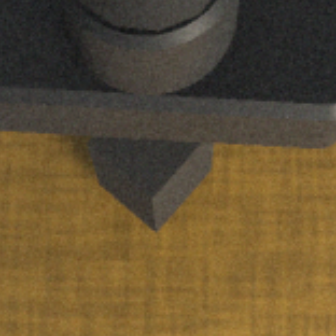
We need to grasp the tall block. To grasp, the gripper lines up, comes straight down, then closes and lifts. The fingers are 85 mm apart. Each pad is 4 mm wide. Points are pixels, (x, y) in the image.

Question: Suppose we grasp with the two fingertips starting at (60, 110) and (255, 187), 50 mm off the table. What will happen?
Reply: It's held firmly, and lifts cleanly.
